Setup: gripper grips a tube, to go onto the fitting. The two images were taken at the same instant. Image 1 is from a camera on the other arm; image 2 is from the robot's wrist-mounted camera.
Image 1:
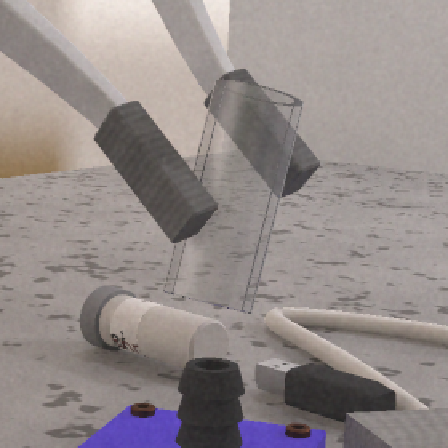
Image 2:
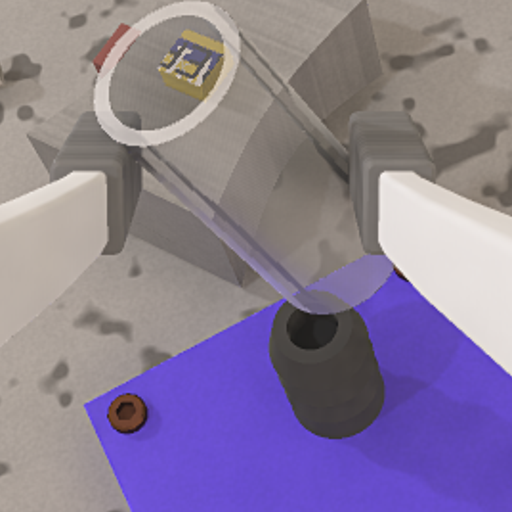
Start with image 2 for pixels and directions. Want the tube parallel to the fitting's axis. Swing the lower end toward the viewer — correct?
no
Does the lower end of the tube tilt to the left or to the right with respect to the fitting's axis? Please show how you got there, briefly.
Lower end at (338, 249)
30 mm back along its center line: (221, 129)
If it were straight, that would be at (296, 117)
The difference has a component of 74.4 px to the left
At about 9.06 px/mm, that's 74.4 / 9.06 = 8.2 mm
Its rear end leans asin(8.2 / 30) = 16° that way, so its lower end points to the right
So: right
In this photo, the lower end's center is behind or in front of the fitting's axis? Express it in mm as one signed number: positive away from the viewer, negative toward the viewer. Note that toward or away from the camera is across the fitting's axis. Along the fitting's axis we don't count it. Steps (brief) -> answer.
Image 2: lower end at (338, 249), fitting at (312, 326)
Image 1: lower end at (207, 302), fitting at (212, 364)
Let g be the gap along the axis, d the offset away from image 2's camera, and s the offset to the right in image 2
s ≈ 6.4 mm
In image 2 it looks 7.7 mm out along the axis: 0.47 g + 0.88 d - 0.03 s = 7.7
In image 1 it looks 12.1 mm out along the axis: 0.96 g - 0.12 d - 0.25 s = 12.1
Solving: g = 14.4 mm, d = 1.3 mm
So: 1.3
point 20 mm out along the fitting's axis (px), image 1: (216, 268)
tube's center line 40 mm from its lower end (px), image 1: (256, 103)
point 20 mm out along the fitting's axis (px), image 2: (284, 253)
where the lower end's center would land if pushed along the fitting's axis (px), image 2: (354, 301)
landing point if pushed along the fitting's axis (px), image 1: (204, 373)
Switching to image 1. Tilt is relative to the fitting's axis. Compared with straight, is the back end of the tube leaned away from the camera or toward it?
Away from the camera
